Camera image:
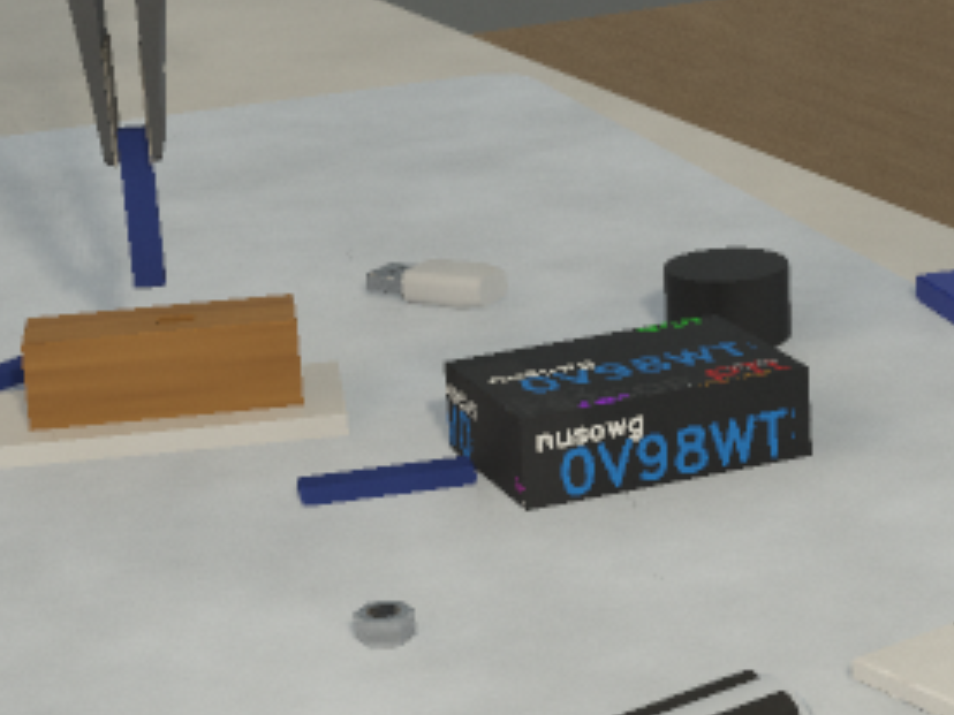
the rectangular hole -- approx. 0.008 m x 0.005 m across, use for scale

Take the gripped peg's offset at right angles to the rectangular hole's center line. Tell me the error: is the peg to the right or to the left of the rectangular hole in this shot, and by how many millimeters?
To the left, 5.0 millimeters
